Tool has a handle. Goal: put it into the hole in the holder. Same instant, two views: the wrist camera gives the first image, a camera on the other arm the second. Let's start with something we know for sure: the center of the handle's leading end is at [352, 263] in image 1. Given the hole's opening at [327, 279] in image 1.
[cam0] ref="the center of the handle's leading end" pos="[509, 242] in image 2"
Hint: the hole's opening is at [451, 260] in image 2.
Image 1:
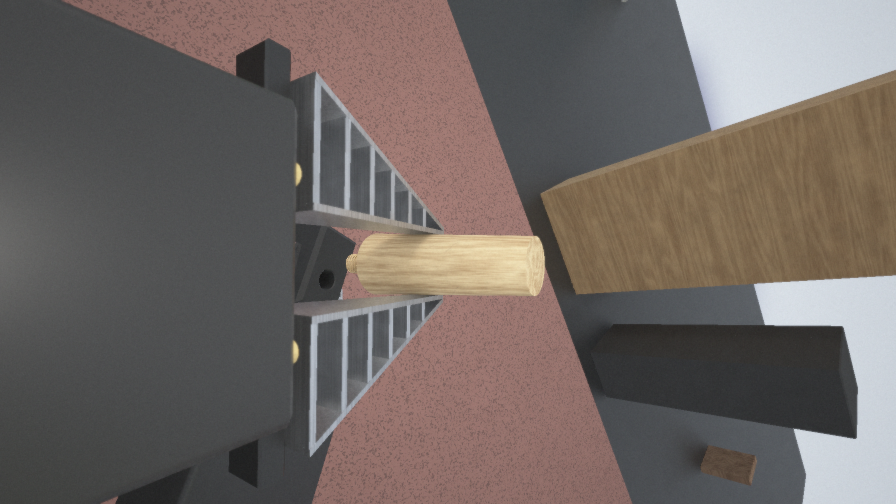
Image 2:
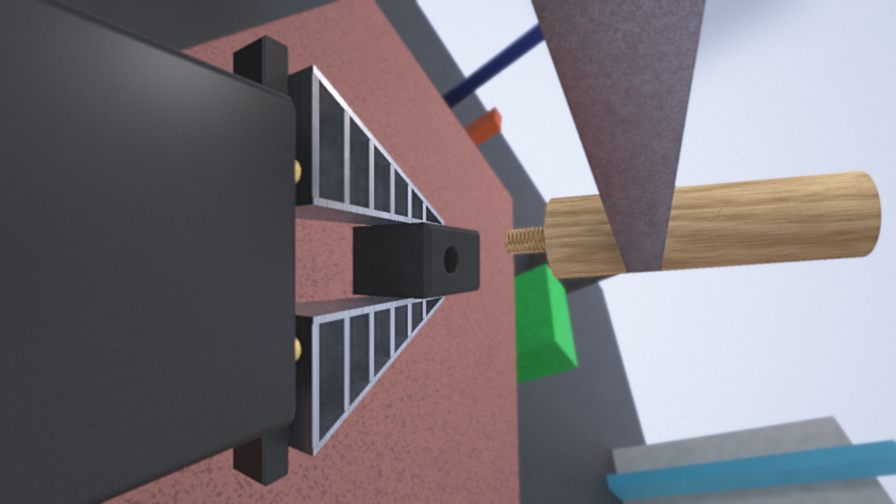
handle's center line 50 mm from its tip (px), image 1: [457, 264]
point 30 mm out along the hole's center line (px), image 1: [380, 284]
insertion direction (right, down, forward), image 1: [-0.86, -0.03, 0.50]
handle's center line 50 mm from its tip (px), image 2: [702, 226]
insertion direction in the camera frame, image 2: [-0.85, 0.00, 0.52]
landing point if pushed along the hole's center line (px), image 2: [460, 243]
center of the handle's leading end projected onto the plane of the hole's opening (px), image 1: [322, 262]

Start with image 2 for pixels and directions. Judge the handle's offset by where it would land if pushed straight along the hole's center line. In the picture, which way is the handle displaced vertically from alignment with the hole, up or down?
Up

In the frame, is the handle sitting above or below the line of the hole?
Above

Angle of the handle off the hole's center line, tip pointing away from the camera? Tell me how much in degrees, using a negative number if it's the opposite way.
-1

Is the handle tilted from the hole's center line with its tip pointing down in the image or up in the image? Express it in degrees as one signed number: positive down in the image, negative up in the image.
3

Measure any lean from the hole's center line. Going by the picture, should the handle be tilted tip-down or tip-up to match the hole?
tip-up

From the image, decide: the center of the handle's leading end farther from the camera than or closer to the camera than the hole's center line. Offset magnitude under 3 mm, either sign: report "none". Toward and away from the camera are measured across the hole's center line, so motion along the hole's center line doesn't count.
farther

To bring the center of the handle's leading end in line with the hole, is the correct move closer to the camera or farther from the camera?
closer
